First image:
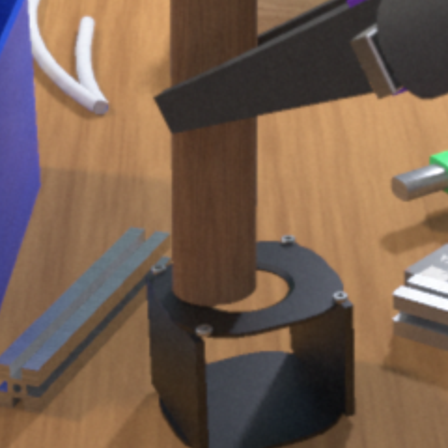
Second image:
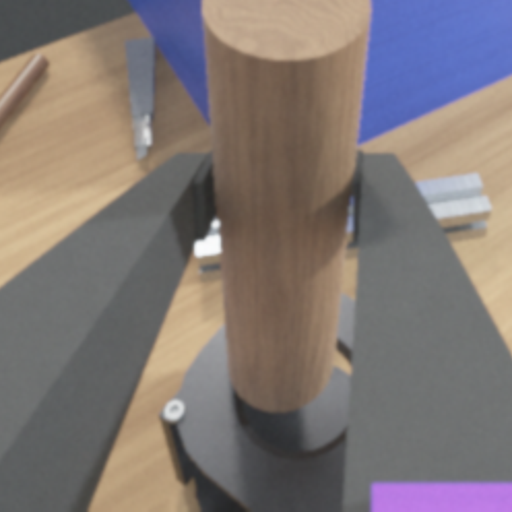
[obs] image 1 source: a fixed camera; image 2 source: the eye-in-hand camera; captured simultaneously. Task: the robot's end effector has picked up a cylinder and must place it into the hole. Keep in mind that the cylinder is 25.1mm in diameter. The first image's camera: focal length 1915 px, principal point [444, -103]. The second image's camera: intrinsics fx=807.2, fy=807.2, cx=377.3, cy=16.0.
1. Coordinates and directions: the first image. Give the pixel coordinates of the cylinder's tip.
[214, 285]
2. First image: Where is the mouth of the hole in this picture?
[244, 286]
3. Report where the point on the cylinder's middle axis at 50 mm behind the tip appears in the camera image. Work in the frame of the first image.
[214, 130]
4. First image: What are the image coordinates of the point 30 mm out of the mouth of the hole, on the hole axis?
[241, 195]
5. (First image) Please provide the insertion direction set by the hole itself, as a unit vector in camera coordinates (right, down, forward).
[0.00, 0.95, 0.30]
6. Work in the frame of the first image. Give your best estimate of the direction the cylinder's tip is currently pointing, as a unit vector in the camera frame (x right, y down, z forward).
[-0.03, 0.96, 0.27]
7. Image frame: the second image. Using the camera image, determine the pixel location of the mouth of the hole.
[300, 389]
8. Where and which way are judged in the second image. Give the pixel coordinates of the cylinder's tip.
[281, 358]
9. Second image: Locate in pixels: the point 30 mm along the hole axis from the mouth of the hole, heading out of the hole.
[298, 321]
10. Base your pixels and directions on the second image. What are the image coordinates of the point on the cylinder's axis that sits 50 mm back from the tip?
[283, 234]
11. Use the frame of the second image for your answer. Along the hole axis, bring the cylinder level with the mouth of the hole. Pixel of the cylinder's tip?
[281, 359]
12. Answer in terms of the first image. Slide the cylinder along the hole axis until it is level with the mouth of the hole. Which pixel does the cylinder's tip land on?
[214, 287]
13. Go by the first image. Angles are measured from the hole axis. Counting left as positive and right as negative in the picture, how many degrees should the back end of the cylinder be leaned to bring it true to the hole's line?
2°
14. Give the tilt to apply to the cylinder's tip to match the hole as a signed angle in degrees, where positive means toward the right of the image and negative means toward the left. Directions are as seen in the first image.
+2°
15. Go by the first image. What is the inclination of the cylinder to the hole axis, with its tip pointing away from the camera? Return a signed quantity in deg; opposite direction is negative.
-1
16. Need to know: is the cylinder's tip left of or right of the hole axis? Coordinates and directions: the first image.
Left
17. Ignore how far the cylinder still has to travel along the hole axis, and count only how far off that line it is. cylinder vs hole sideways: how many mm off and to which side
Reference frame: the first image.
9 mm, left
